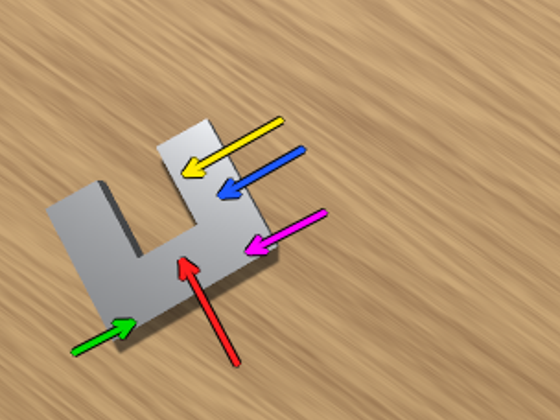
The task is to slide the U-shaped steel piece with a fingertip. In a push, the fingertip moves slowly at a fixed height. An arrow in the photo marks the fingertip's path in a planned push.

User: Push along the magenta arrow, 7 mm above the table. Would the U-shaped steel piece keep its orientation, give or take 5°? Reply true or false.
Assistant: false

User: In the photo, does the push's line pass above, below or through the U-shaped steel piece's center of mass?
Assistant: Below it

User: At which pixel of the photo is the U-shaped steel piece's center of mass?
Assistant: (167, 234)

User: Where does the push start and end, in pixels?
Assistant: From (324, 212) to (249, 251)
